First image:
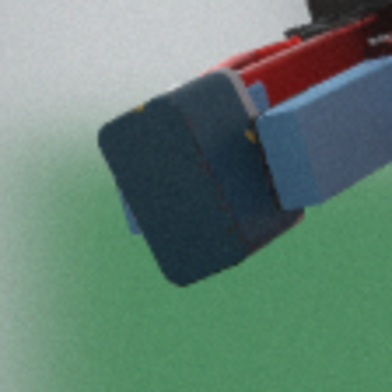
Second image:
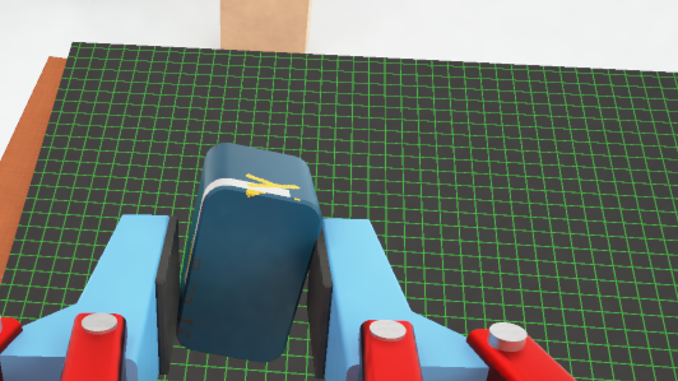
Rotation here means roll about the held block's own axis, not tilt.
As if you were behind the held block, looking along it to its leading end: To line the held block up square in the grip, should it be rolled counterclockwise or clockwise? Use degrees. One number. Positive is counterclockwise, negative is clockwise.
11.5
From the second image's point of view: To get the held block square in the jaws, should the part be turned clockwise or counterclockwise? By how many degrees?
counterclockwise, 11.5°
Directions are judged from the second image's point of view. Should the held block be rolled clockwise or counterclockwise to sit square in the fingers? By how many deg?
counterclockwise, 11.5°
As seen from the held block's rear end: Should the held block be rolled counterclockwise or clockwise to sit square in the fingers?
counterclockwise
